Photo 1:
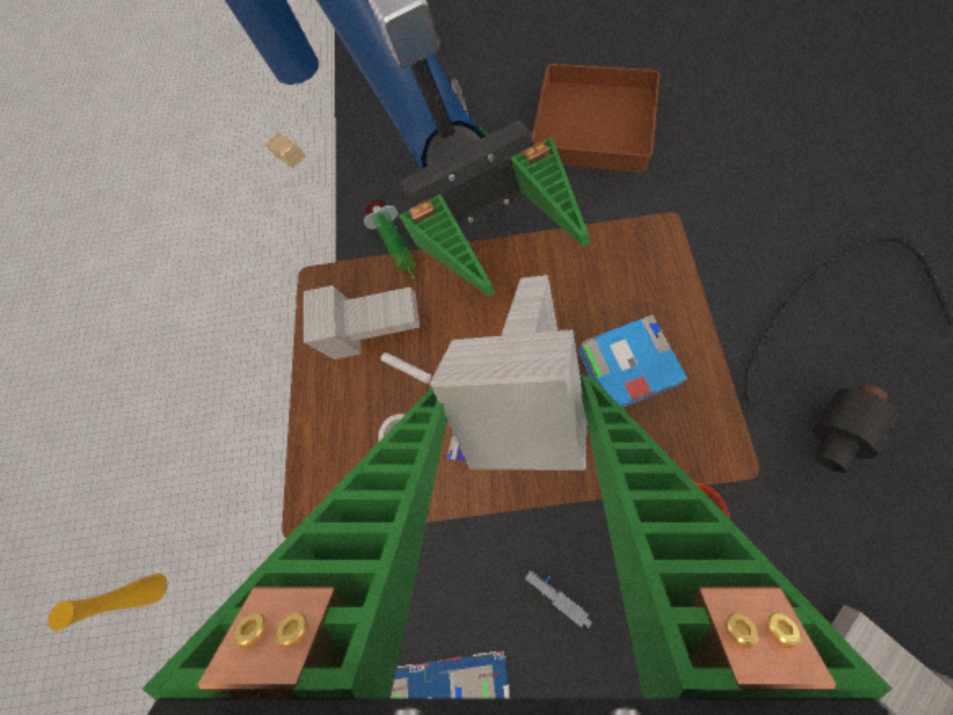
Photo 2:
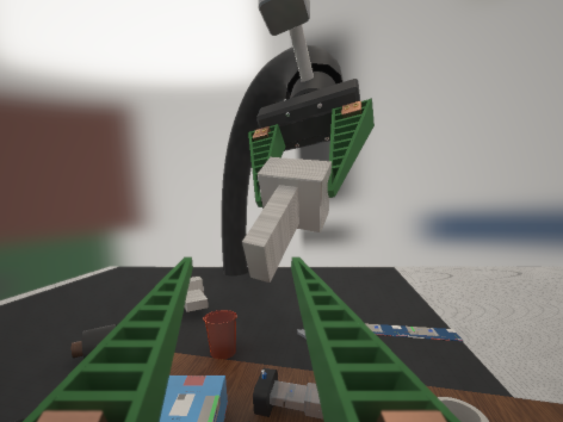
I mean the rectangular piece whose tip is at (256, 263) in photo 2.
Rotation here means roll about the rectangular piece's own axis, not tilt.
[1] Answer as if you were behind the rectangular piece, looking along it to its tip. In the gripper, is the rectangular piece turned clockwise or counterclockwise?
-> Counterclockwise
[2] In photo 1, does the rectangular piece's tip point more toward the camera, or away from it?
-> Away
